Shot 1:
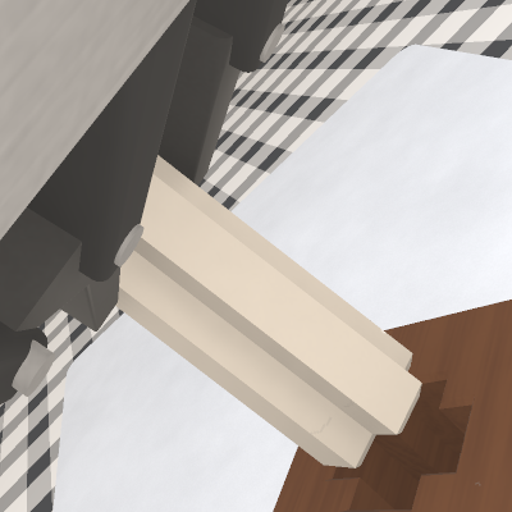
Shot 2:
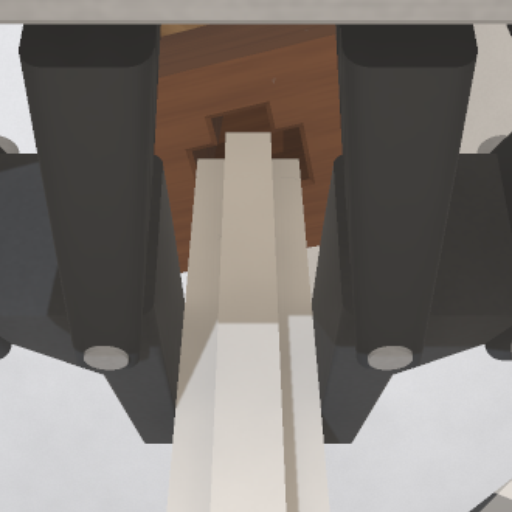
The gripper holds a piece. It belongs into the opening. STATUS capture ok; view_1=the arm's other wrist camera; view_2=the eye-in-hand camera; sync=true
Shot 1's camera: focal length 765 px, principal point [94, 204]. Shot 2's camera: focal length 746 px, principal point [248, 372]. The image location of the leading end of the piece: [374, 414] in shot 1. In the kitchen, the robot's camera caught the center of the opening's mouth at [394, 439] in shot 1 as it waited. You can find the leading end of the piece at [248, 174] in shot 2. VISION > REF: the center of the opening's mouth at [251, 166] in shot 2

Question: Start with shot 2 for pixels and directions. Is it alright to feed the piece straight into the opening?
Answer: No. Swing the piece's tail end 2.6° to the left and 9.0° nearer to the camera, pivoting on its tip. Turn it 13.8° anticlockwise, as seen from its tail end. Then slide it straight in.
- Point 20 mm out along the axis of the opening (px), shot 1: [303, 354]
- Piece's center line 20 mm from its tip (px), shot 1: [267, 331]
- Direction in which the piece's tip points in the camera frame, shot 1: [0.79, 0.61, 0.04]
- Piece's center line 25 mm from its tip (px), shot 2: [248, 254]
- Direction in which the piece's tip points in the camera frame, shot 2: [0.00, -0.73, 0.69]
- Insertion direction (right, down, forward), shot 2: [0.03, -0.61, 0.79]
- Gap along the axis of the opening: 6 mm
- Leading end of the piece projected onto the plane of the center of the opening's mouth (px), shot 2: [249, 163]
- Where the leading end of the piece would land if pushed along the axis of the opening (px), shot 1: [399, 438]
